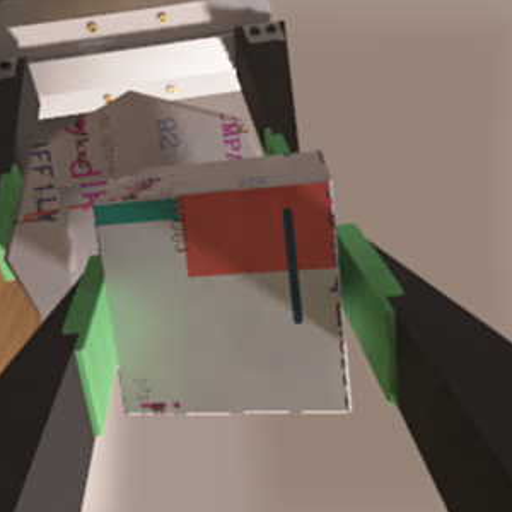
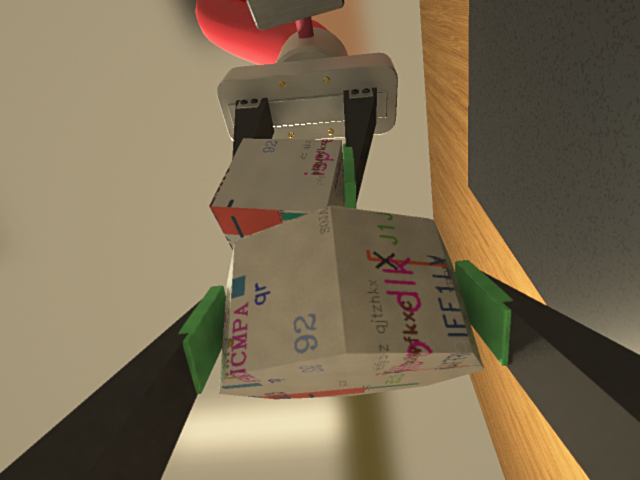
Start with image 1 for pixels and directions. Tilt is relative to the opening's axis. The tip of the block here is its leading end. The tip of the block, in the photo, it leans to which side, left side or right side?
right
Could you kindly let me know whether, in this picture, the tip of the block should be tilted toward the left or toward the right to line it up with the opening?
The tip should be tilted toward the left.
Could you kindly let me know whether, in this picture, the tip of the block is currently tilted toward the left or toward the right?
The tip is tilted toward the right.
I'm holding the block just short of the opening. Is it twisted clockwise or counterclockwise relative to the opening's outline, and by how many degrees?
Clockwise, 2 degrees.
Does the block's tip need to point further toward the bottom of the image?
Yes
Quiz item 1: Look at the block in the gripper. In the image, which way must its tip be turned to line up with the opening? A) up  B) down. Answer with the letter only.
B
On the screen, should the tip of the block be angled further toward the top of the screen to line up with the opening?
No
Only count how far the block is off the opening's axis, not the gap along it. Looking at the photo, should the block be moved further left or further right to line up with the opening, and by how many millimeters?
Further left, 27.8 mm
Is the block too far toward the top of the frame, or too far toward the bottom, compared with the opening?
Too far toward the top
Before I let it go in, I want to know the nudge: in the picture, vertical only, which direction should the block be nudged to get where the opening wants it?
Down
